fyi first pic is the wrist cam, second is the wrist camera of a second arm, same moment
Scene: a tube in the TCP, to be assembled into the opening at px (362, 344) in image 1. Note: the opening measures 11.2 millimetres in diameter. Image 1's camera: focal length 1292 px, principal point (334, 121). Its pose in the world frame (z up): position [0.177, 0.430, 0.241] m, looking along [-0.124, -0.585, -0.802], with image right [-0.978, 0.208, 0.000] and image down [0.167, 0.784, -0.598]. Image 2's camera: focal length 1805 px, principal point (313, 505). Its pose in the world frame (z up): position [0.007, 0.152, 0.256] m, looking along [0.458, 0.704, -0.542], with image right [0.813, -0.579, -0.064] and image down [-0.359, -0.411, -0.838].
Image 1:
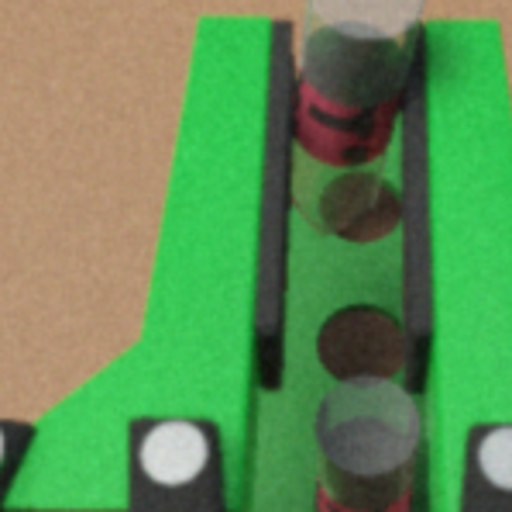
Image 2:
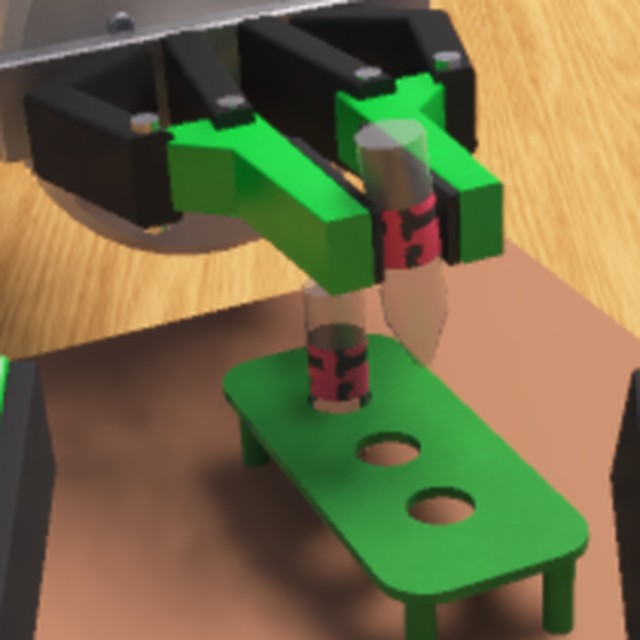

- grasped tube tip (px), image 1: (323, 227)
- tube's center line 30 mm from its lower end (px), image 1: (354, 60)
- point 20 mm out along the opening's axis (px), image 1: (365, 258)
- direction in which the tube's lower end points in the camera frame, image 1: [-0.10, 0.59, 0.80]
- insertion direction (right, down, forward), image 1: [0.00, 0.60, 0.80]
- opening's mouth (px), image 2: (387, 448)
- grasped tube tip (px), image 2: (423, 363)
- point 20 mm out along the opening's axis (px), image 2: (382, 341)
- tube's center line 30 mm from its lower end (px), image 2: (398, 192)
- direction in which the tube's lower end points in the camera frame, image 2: [0.16, 0.81, 0.56]
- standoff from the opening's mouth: 17.4 mm
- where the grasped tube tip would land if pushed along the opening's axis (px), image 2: (427, 456)
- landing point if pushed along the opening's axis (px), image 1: (324, 303)
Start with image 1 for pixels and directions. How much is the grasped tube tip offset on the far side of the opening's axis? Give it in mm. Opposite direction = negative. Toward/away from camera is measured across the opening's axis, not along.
5.5
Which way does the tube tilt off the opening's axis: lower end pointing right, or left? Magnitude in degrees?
left, 6°
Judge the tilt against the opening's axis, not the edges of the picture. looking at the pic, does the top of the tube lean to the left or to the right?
right
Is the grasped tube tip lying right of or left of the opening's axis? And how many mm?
left, 4.6 mm
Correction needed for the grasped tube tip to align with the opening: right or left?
right
